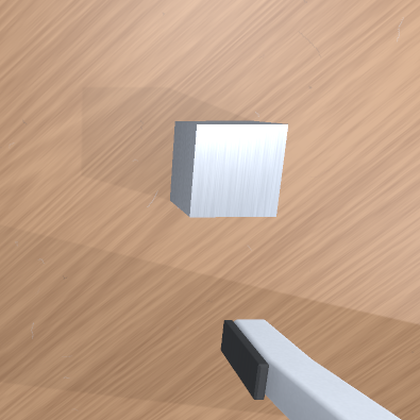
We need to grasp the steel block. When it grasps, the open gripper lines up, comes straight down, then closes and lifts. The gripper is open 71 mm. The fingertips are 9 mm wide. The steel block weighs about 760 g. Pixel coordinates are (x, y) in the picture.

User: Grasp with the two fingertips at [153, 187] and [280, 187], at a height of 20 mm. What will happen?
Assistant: It's held firmly, and lifts cleanly.
